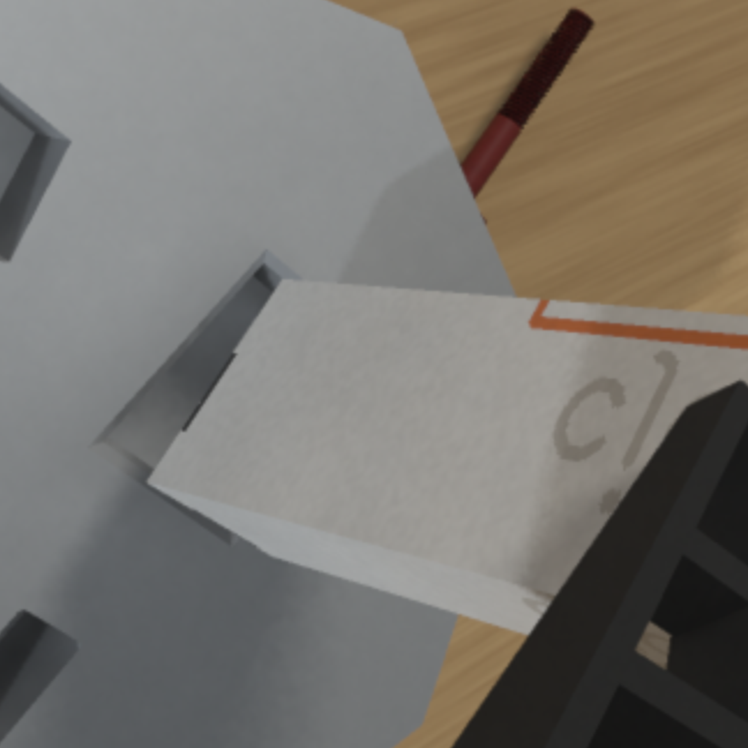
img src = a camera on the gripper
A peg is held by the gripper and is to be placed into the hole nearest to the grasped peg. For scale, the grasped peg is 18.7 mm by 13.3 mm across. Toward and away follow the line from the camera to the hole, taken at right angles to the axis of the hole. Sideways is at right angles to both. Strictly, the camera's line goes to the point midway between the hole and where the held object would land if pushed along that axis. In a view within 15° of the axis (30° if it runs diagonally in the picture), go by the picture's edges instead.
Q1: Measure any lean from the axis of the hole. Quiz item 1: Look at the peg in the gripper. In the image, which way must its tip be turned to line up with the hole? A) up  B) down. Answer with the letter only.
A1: A
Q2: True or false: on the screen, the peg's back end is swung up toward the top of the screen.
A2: True
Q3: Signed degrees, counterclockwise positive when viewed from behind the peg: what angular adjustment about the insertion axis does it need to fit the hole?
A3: -4
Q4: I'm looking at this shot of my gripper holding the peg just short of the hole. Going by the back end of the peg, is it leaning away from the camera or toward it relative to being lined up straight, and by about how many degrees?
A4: Away from the camera, 8°
